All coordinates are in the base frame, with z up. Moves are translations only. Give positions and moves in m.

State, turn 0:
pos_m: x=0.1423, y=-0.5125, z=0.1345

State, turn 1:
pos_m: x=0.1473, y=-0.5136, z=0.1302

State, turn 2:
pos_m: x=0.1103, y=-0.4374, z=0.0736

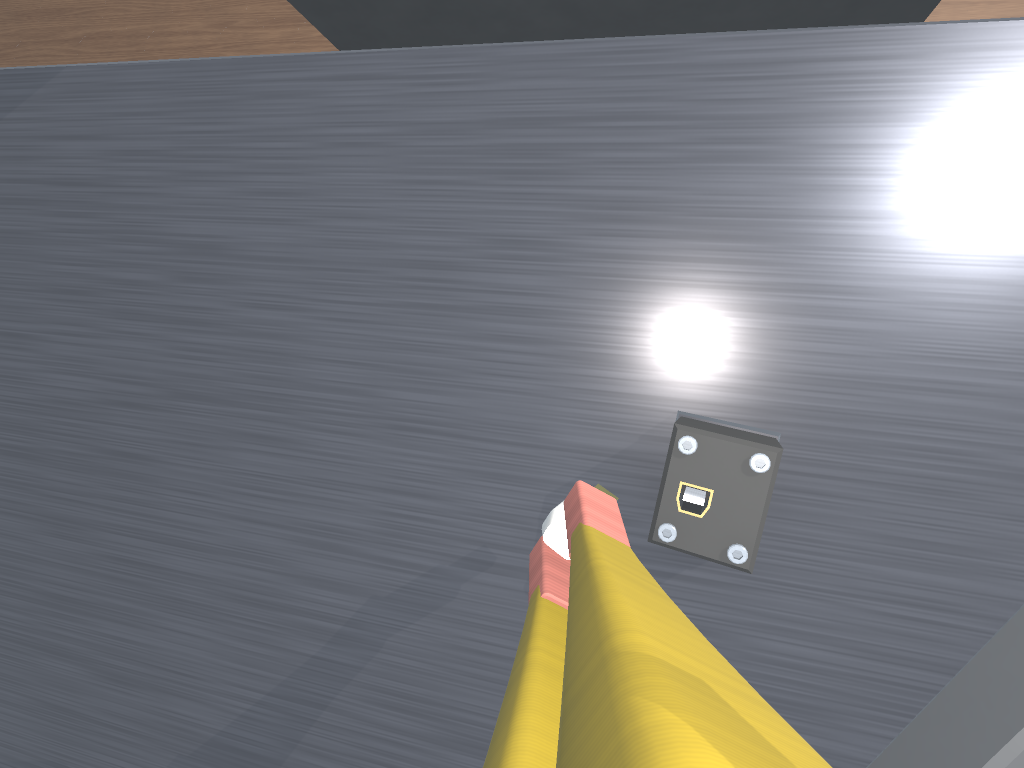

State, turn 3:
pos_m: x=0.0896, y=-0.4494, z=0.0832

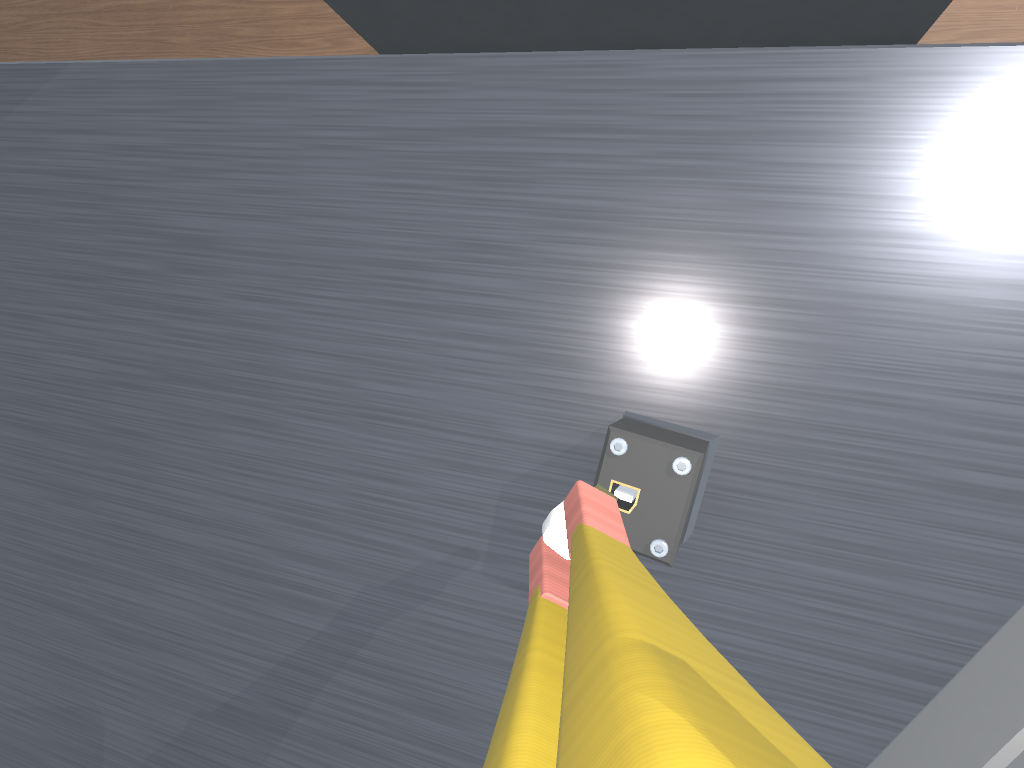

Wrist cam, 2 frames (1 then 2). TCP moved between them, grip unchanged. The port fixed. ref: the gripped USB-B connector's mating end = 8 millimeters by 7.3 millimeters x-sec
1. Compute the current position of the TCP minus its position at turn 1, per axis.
x=-0.0577, y=0.0642, z=-0.0470
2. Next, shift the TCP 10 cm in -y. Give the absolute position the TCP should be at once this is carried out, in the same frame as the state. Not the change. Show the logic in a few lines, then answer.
Now at x=0.0896, y=-0.4494, z=0.0832
Move by x=0.0000, y=-0.1000, z=0.0000
x: 0.0896 + 0.0000 = 0.0896
y: -0.4494 - 0.1000 = -0.5494
z: 0.0832 + 0.0000 = 0.0832
Final answer: x=0.0896, y=-0.5494, z=0.0832
